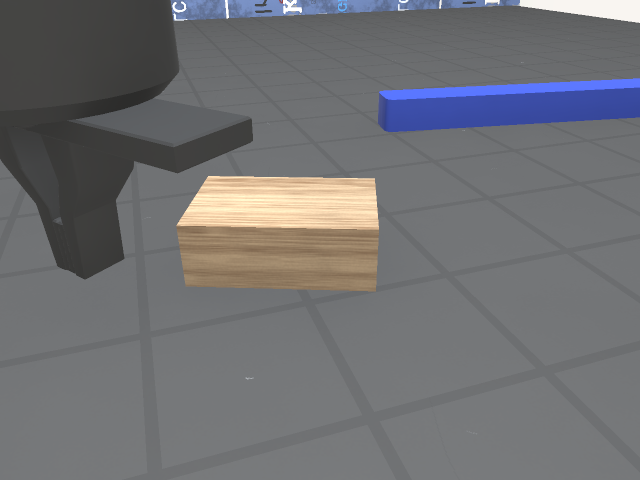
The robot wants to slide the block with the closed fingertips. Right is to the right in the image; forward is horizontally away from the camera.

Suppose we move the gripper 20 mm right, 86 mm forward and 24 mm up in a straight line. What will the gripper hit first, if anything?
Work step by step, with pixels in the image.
Path of the gripper's tip: (91, 262) to (203, 107)
Height above the table: 16 mm to 40 mm
Nothing is in the way.
Answer: Nothing
